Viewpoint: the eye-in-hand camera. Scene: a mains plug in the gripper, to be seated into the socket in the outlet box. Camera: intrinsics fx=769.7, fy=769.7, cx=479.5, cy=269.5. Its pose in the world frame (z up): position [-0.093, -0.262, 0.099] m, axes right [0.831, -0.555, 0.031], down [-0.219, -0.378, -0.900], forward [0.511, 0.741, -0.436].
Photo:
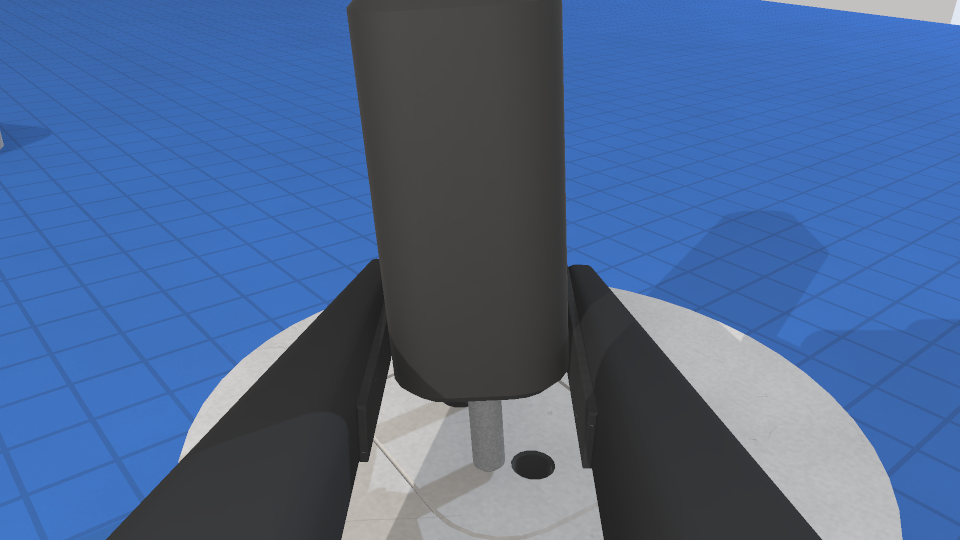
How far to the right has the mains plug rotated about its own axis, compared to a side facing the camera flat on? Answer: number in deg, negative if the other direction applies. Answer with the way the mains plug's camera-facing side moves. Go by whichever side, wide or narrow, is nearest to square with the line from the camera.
-3
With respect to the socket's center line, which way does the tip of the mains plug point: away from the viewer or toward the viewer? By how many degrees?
Toward, 1 deg
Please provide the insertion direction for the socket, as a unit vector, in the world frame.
[0.00, 0.00, -1.00]
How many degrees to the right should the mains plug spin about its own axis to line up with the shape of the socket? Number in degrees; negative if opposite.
35
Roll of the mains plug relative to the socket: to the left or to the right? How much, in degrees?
Left, 35 deg
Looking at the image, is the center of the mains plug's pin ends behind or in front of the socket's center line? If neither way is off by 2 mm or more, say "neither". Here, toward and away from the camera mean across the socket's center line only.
neither
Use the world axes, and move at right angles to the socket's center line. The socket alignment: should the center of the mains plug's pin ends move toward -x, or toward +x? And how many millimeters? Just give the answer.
+x, 0.1 mm
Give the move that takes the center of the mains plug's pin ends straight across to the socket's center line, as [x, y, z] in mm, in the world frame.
[0.1, -1.1, 0.0]
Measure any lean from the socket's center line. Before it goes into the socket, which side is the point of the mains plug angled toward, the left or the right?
It's angled toward the right.
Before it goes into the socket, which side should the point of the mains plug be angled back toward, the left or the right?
It should be angled back toward the left.
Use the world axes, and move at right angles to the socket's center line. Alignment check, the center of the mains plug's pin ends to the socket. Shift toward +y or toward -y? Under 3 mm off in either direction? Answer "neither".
neither
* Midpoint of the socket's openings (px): x=494, y=428
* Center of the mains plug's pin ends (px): x=489, y=421
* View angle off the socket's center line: 53 deg
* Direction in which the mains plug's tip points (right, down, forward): [0.06, 0.91, 0.42]
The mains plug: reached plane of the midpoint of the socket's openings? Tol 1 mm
Yes
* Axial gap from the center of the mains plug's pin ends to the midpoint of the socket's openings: 0.5 mm
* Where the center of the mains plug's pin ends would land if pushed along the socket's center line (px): x=489, y=424
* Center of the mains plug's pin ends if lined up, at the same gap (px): x=494, y=425
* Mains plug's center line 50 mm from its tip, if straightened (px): x=504, y=82
